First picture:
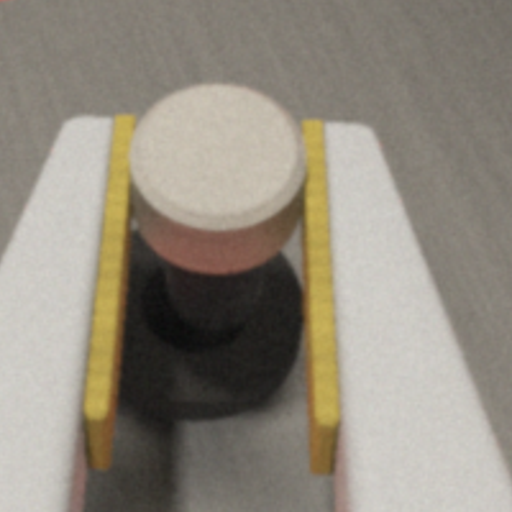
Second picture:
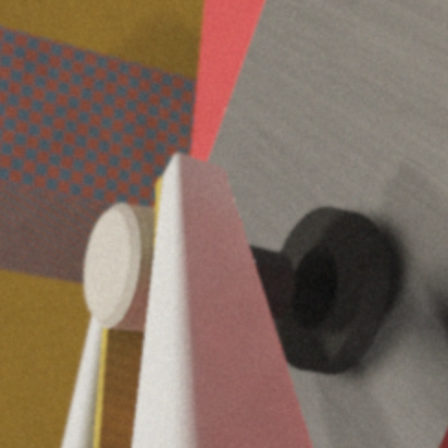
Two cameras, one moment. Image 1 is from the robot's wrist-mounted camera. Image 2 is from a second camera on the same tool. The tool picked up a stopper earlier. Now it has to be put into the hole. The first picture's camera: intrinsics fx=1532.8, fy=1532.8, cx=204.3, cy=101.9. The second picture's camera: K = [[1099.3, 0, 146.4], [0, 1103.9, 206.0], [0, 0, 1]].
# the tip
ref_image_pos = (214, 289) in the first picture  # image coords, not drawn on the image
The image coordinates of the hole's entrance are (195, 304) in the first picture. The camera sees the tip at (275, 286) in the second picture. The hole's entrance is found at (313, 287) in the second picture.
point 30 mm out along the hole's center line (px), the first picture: (205, 127)
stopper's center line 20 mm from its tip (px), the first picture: (217, 178)
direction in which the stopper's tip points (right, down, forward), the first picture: [-0.01, 0.59, 0.81]
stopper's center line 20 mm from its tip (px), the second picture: (140, 268)
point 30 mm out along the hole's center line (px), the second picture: (117, 249)
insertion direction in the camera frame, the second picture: [0.90, 0.19, 0.40]
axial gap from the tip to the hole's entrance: 0.81 cm
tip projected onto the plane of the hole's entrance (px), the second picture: (326, 296)
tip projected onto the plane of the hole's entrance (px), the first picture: (211, 331)

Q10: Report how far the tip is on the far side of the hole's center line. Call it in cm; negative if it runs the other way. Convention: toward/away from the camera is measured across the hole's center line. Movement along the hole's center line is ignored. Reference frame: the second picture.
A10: -0.35

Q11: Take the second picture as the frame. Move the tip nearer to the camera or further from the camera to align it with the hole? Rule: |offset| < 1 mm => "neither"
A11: further

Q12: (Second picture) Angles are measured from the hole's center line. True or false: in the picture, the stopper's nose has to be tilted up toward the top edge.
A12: False

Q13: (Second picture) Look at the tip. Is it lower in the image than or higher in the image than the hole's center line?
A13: lower

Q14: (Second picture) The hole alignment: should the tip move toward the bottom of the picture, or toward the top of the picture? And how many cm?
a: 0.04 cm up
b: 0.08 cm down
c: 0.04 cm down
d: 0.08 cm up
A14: d
